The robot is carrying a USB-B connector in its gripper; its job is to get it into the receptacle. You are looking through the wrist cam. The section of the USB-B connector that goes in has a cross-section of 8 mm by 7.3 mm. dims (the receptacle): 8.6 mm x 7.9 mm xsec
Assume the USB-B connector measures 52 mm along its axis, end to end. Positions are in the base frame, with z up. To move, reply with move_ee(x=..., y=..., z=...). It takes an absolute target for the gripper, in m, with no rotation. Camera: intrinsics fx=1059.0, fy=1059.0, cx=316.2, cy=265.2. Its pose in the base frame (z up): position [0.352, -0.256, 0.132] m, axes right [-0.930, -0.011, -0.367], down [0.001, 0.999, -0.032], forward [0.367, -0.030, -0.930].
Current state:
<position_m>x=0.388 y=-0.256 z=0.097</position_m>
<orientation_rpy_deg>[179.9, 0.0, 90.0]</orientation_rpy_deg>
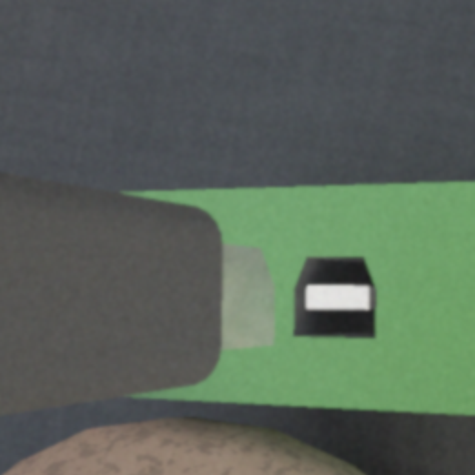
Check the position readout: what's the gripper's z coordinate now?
0.097
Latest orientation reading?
[179.9, 0.0, 90.0]
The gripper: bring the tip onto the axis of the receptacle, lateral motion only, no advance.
move_ee(x=0.388, y=-0.256, z=0.097)
